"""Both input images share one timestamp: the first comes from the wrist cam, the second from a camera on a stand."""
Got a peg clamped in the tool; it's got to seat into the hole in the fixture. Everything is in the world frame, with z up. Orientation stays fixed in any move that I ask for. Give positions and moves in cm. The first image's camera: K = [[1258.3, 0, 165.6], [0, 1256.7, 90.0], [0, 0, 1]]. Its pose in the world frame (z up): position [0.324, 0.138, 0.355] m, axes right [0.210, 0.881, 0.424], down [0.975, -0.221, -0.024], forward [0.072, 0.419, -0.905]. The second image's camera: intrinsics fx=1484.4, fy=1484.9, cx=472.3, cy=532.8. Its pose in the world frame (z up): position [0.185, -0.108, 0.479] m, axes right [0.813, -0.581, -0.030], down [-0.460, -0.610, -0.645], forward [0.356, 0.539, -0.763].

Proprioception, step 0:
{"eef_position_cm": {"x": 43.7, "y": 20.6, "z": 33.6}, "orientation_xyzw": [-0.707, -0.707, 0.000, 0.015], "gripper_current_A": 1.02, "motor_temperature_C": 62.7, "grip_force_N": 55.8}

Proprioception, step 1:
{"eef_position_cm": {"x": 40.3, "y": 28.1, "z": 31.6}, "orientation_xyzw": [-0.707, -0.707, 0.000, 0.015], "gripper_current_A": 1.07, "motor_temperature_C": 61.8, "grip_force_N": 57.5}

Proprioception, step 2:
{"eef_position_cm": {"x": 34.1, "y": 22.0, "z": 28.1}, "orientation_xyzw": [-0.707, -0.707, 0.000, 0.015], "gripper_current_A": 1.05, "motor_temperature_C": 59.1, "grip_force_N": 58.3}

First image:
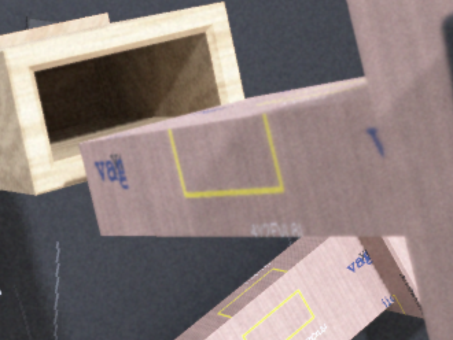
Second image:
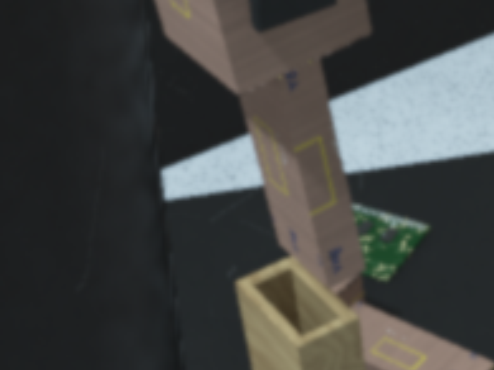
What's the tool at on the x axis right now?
34.1 cm

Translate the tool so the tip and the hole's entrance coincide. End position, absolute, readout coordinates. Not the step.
{"x": 33.0, "y": 22.1, "z": 27.0}

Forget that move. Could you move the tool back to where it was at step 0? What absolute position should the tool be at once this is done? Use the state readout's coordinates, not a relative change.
{"x": 43.7, "y": 20.6, "z": 33.6}
